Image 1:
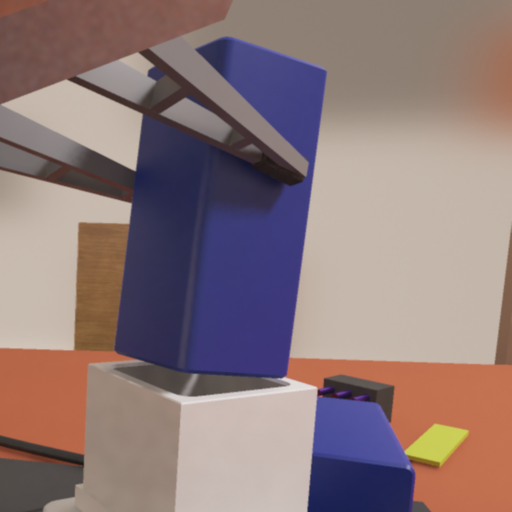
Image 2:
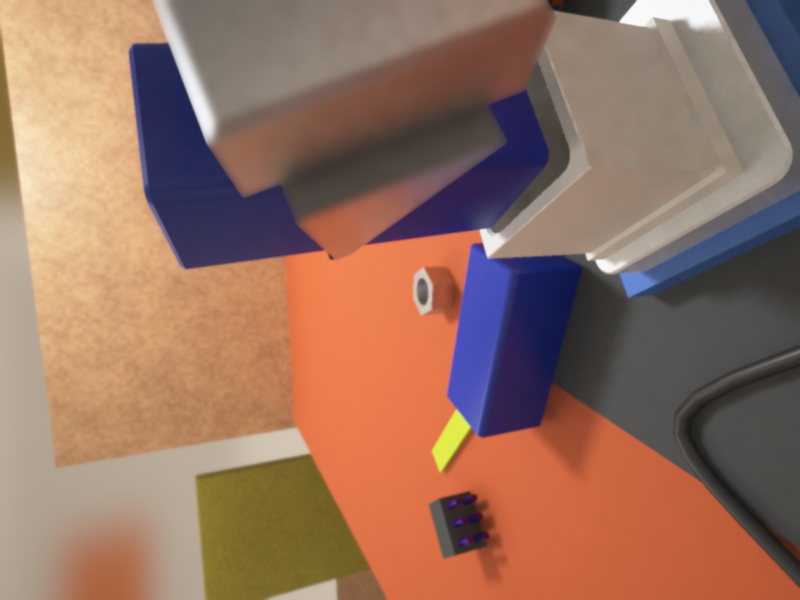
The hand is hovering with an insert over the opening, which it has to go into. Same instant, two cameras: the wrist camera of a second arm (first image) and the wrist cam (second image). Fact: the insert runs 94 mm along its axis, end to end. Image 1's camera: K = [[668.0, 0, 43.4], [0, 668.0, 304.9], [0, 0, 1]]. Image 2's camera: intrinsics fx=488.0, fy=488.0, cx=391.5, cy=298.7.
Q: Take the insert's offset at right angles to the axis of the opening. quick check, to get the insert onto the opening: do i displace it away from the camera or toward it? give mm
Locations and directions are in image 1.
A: away from the camera, 1.4 mm
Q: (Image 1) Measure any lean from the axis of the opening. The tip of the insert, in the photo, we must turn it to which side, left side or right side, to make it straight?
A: right
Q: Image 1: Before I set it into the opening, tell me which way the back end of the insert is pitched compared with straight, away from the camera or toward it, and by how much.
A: Away from the camera by 6°
